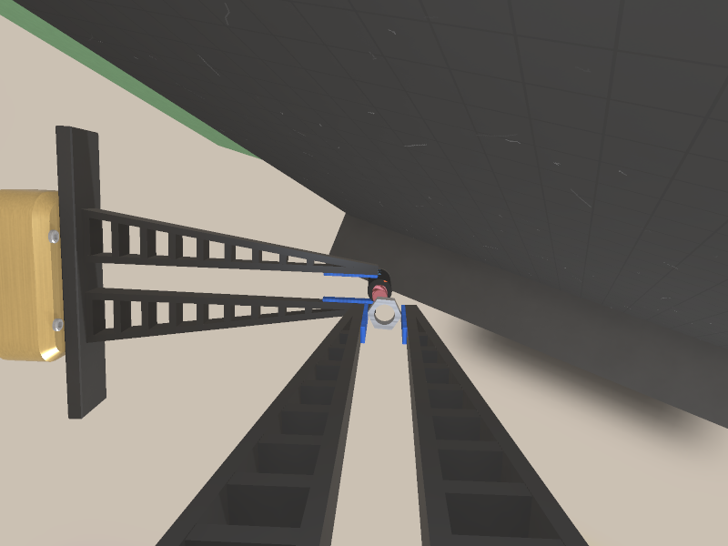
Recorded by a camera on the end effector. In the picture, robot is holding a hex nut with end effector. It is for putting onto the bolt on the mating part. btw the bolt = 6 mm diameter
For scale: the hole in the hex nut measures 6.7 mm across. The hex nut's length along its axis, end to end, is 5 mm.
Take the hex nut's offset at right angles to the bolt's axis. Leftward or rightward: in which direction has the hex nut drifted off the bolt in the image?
Rightward
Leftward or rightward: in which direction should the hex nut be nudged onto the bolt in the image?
Leftward
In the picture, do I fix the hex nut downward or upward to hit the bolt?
Fix it downward in the picture.
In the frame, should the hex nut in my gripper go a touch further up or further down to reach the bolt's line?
down
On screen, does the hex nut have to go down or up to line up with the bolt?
Down
